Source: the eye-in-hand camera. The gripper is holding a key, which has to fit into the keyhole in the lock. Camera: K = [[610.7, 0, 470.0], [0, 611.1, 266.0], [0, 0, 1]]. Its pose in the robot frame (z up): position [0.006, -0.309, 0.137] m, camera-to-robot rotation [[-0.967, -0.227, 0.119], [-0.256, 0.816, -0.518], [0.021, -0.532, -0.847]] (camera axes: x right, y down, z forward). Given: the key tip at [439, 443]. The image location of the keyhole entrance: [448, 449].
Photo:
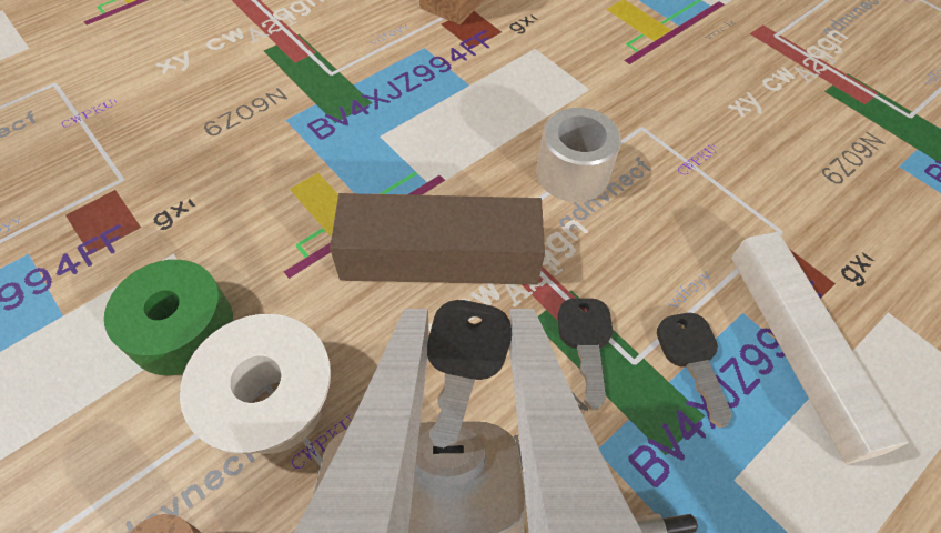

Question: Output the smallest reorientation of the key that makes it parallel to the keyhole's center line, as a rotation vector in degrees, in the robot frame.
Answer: [-3, 11, 7]
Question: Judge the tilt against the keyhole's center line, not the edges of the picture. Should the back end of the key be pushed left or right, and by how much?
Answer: Left, 14°
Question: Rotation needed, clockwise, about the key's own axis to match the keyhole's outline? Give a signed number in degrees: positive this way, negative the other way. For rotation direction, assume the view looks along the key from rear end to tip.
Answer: -2
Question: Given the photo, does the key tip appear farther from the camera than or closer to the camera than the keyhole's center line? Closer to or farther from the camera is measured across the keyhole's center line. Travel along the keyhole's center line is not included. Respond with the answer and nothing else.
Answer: closer
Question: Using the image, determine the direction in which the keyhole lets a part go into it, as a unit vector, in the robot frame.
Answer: [-0.15, 0.52, -0.84]
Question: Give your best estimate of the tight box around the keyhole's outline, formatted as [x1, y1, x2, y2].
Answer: [432, 445, 463, 454]
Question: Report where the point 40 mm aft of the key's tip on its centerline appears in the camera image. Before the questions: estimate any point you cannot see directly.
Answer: [475, 317]
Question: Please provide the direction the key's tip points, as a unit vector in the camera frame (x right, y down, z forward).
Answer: [-0.24, 0.88, 0.41]
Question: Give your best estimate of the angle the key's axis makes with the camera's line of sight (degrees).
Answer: 50°
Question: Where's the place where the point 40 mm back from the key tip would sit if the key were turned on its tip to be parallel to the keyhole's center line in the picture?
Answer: [436, 314]
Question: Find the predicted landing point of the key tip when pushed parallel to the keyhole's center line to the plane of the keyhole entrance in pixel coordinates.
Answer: [439, 458]
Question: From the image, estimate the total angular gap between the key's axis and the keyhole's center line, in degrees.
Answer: 14°
